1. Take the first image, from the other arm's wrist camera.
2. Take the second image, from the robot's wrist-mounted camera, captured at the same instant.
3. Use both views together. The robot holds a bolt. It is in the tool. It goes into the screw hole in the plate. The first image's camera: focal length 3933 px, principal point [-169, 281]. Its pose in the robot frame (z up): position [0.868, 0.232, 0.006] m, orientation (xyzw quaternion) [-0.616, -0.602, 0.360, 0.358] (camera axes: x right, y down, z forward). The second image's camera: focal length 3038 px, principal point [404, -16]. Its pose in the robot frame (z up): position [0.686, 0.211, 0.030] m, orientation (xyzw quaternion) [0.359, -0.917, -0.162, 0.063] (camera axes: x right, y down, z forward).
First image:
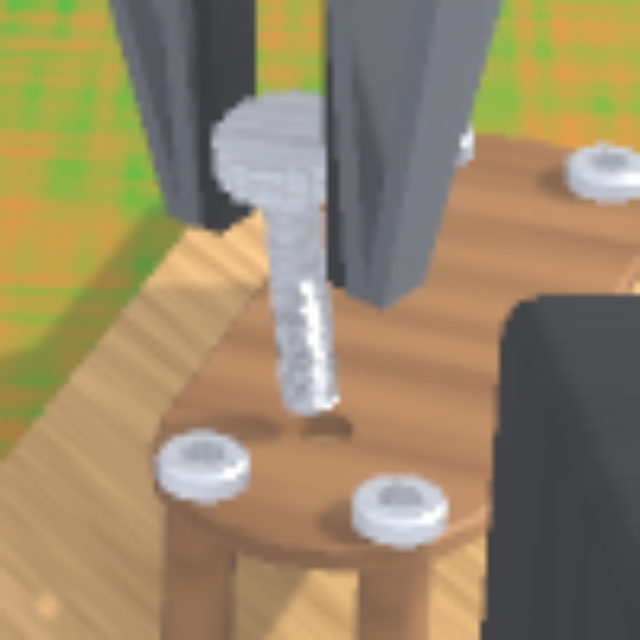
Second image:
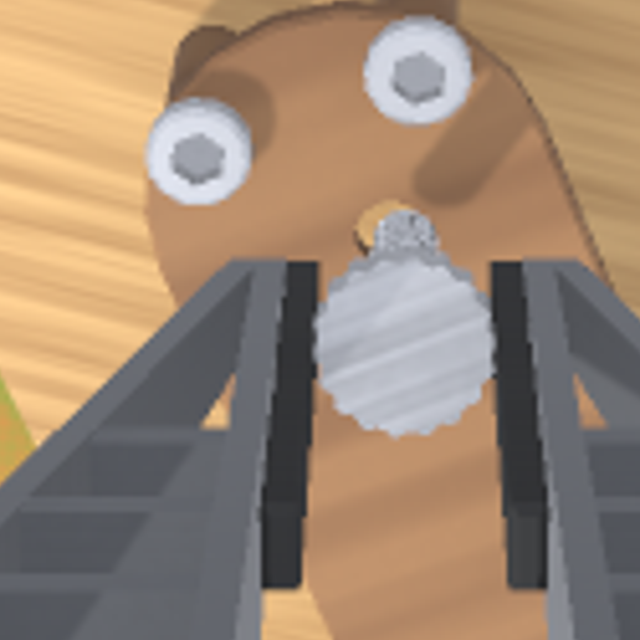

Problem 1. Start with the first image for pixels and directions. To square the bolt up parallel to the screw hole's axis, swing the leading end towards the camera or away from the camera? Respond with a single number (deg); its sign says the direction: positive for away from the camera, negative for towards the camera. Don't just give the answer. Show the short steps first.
Leading end at [309, 398]
20 mm back along its center line: [287, 164]
If it were straight, that would be at [323, 141]
The difference has a component of 20.2 px towards the camera
At about 6.81 px/mm, that's 20.2 / 6.81 = 3.0 mm
Its tail end leans asin(3.0 / 20) = 9° that way, so its leading end points away from the camera
So: -9

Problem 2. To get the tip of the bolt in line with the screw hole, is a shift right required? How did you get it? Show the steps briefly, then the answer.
Leading end at [309, 398], screw hole at [323, 427]
Gap along the axis ≈ 2.3 mm
Pushed straight in, it lands at [308, 426]
Its miss has a component of 15.6 px left
Scale that way ≈ 14.46 px/mm
Offset = 15.6 / 14.46 = 1.1 mm
So: yes

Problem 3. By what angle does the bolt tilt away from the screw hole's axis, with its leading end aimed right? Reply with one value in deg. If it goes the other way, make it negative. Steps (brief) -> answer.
Leading end at [309, 398]
20 mm back along its center line: [287, 164]
If it were straight, that would be at [323, 141]
The difference has a component of 34.4 px left
At about 15.09 px/mm, that's 34.4 / 15.09 = 2.3 mm
Its tail end leans asin(2.3 / 20) = 7° that way, so its leading end points right
So: 7

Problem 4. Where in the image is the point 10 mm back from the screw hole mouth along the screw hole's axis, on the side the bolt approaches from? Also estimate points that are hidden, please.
[330, 302]

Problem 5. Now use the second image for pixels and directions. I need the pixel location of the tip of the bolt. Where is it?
[405, 241]

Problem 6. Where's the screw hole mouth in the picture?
[390, 234]

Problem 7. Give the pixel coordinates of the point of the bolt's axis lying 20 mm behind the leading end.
[404, 334]

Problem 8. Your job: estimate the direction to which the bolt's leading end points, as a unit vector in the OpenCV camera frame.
[0.00, -0.16, 0.99]

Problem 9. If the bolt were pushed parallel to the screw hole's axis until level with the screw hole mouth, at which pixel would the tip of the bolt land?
[405, 225]

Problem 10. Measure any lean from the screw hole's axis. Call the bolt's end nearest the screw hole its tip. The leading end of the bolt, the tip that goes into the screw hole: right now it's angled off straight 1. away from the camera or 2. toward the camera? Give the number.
1

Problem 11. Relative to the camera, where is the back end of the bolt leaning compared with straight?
Toward the camera
